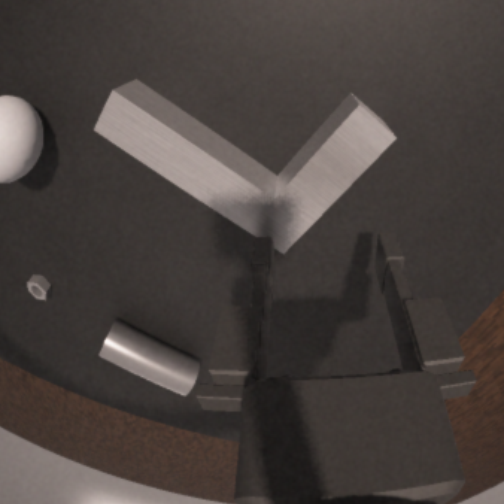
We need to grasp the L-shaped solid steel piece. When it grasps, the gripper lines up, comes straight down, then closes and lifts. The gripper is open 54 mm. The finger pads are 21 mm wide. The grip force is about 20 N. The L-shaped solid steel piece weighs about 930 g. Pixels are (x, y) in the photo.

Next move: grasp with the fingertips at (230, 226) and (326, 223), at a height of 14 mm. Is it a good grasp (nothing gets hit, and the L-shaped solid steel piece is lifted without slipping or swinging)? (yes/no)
no
